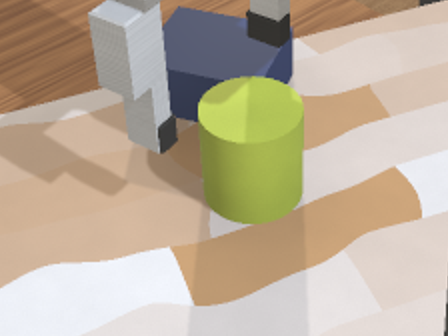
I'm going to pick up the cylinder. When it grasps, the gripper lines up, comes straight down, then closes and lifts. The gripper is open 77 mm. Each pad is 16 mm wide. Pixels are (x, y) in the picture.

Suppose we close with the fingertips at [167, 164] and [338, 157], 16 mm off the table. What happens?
It's held firmly, and lifts cleanly.
